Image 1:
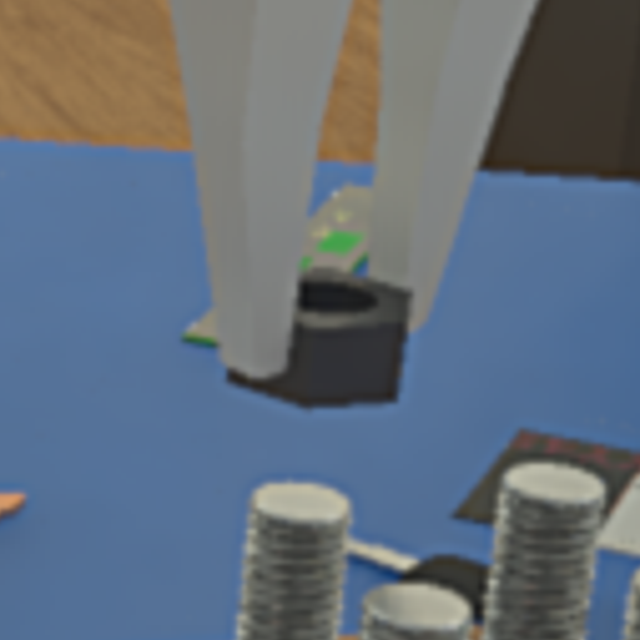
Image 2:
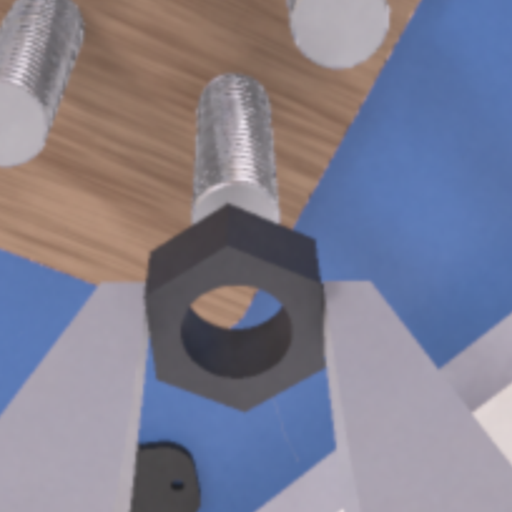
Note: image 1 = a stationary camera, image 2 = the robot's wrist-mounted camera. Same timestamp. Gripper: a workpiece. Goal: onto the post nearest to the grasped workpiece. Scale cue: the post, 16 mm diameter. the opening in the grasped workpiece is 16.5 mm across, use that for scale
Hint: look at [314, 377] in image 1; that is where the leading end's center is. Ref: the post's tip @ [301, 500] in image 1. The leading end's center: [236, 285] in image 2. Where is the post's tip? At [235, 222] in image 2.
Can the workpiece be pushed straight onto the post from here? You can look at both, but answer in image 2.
Yes. It's lined up and straight, so guide it straight on.
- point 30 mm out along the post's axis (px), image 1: [320, 325]
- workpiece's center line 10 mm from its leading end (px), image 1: [321, 318]
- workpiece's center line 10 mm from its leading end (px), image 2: [236, 319]
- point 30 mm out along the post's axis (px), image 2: [236, 315]
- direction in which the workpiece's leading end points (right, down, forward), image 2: [0.00, -0.52, 0.85]
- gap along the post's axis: 21.1 mm
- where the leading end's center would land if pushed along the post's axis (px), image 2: [235, 222]
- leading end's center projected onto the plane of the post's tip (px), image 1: [301, 500]
